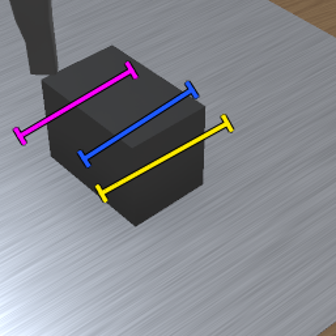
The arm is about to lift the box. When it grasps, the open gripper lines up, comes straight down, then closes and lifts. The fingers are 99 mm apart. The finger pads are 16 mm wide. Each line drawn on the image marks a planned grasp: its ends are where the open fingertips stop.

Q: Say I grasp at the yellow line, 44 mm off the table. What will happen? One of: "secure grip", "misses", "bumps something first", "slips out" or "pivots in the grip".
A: secure grip
